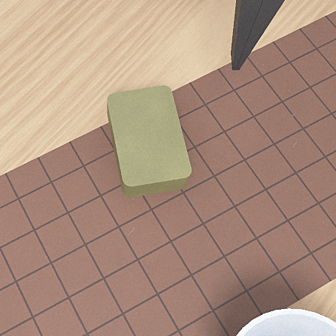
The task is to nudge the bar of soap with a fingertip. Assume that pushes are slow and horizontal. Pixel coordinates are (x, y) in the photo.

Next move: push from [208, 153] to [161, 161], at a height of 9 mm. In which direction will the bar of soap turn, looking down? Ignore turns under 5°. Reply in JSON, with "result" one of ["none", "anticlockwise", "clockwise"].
{"result": "clockwise"}

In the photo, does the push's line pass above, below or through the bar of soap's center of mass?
Below it

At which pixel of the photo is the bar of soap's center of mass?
[147, 140]

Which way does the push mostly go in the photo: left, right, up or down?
left
